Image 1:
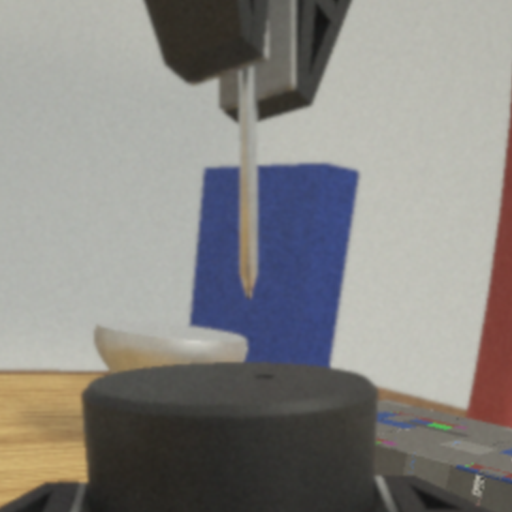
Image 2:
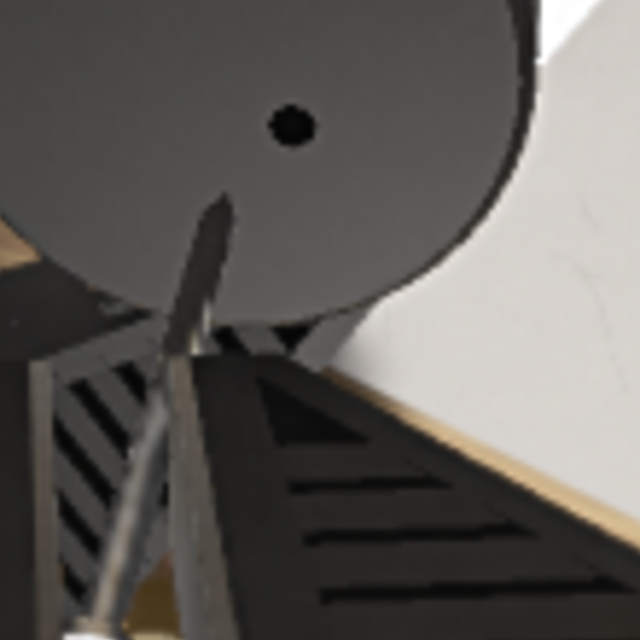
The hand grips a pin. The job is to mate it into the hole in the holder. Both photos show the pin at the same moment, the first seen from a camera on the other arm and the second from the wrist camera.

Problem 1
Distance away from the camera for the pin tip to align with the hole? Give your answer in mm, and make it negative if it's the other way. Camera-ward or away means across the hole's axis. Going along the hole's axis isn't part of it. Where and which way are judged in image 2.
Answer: +0.3
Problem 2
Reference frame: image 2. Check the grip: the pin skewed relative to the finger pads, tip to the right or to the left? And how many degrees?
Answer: 14° right
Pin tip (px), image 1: (248, 299)
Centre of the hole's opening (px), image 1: (264, 376)
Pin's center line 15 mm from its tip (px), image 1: (248, 172)
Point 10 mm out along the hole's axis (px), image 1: (264, 299)
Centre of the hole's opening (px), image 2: (292, 126)
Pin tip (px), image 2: (225, 194)
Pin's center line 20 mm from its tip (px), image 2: (167, 395)
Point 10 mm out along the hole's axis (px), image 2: (271, 210)
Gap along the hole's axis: 10.1 mm
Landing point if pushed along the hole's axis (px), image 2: (250, 110)
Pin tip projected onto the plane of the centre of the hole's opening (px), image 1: (248, 378)
